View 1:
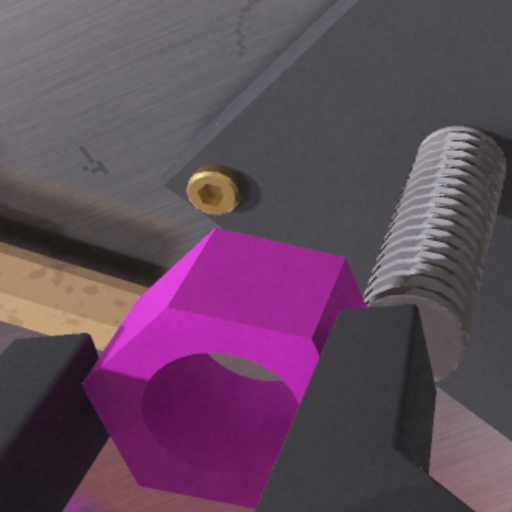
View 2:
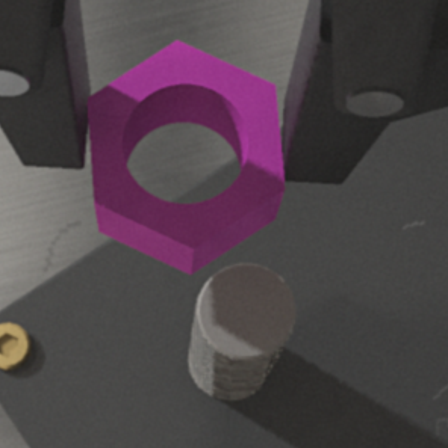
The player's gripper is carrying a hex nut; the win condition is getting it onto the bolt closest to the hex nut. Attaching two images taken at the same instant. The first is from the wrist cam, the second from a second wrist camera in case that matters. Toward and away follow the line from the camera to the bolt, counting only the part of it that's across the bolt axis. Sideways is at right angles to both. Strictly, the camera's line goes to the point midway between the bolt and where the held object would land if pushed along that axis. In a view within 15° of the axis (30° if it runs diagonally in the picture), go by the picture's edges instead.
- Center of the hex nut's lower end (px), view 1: [265, 326]
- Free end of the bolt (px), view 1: [407, 344]
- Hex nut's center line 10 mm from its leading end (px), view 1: [223, 412]
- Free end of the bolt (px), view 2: [246, 310]
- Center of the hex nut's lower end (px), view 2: [183, 177]
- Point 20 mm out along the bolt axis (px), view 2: [261, 265]
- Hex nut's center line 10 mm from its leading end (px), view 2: [185, 143]
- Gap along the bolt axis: 9.8 mm
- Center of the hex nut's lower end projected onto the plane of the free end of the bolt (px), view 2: [181, 205]
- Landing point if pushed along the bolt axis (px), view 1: [298, 254]
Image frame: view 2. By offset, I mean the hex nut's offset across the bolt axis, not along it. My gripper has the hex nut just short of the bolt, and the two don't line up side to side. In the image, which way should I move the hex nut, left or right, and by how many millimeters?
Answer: Right, 9.6 mm
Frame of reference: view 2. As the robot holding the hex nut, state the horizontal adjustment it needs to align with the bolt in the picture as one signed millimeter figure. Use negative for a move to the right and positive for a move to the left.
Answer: -9.6 mm
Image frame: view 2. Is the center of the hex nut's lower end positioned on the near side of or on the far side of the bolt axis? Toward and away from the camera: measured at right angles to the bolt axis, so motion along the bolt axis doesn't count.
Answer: Far side
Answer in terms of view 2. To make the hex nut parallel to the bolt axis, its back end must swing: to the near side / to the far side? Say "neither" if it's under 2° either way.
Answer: neither
